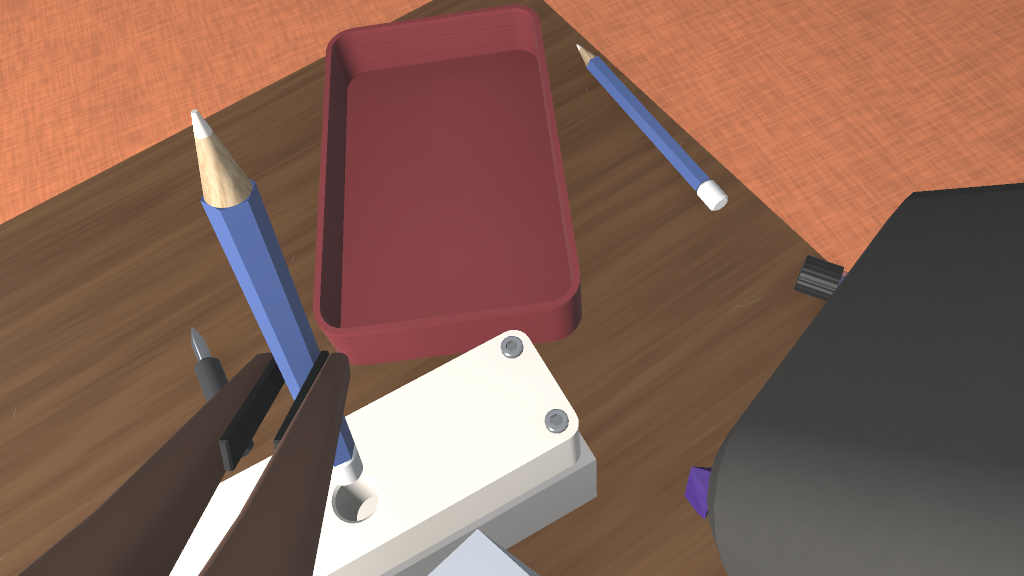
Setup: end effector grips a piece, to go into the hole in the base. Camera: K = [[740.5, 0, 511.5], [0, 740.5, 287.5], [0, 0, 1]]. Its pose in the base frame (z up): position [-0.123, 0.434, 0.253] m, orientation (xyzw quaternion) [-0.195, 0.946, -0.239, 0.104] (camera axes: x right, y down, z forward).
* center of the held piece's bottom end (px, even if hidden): (346, 471)
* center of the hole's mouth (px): (356, 497)
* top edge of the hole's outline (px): (358, 475)
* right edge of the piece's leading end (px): (359, 471)
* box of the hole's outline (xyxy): [334, 475, 377, 520]
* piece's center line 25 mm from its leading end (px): (325, 421)
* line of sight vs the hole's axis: 22 degrees
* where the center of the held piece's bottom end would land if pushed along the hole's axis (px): (353, 477)
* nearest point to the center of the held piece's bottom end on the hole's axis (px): (349, 491)

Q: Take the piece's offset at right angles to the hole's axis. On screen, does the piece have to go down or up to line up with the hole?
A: Down

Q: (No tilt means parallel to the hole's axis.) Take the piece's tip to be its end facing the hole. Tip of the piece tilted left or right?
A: Left

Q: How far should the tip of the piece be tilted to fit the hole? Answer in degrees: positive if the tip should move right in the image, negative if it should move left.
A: +5°

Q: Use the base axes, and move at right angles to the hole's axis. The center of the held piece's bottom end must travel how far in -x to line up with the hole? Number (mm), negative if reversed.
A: 3

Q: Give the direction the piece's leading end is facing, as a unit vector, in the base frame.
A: [0.00, 0.19, -0.98]

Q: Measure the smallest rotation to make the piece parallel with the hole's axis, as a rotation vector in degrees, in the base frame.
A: [-11, 0, 0]

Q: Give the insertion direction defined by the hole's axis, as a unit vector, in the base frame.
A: [0.00, 0.00, -1.00]

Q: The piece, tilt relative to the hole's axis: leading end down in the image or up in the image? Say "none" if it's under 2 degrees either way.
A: down

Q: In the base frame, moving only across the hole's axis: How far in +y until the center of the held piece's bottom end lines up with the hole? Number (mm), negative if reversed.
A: 4
